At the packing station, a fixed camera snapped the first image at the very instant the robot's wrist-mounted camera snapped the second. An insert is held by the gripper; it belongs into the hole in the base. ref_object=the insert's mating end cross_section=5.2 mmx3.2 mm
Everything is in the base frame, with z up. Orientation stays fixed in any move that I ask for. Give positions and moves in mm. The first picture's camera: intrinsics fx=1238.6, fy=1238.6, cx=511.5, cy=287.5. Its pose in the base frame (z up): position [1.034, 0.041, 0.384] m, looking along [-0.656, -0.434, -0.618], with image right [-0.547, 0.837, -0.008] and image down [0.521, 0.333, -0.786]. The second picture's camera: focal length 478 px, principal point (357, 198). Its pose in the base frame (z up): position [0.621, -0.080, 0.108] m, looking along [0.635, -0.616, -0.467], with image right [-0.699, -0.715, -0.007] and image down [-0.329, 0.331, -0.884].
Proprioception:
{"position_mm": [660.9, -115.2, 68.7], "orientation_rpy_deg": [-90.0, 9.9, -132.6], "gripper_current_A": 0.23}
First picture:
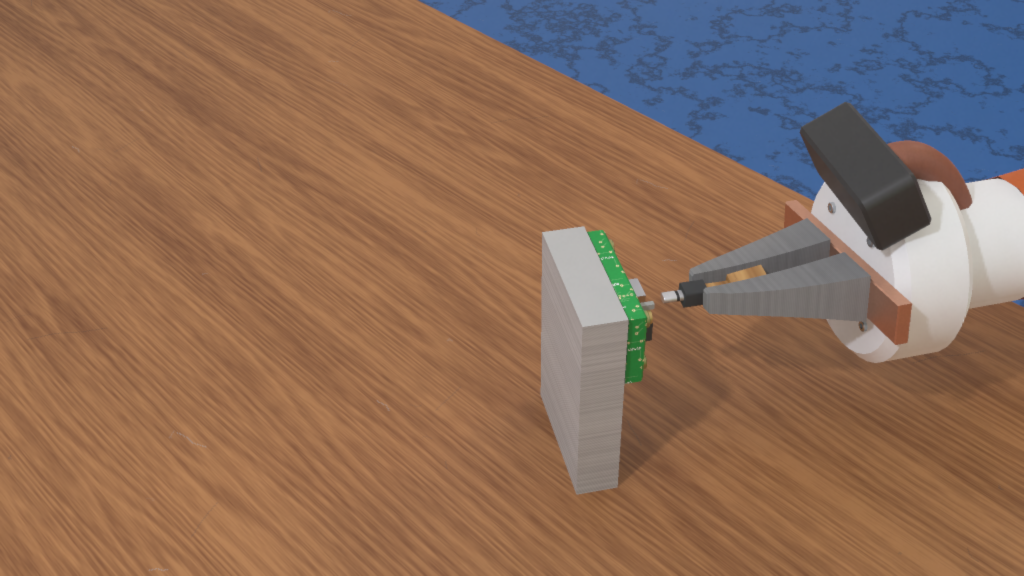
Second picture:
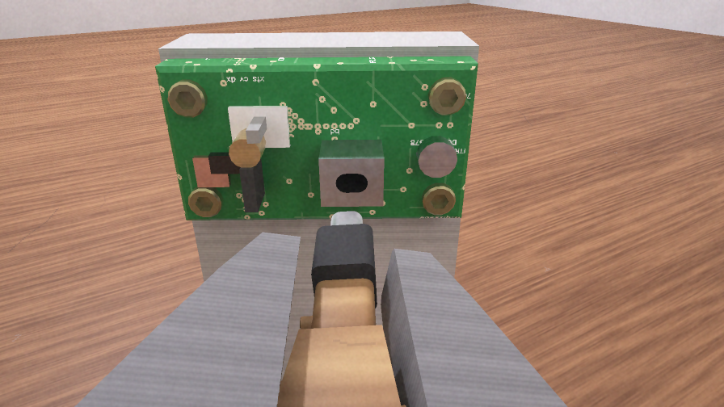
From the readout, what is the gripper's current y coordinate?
-115.2 mm
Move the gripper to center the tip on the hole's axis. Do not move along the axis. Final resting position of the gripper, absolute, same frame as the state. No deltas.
[660.3, -115.8, 70.9]
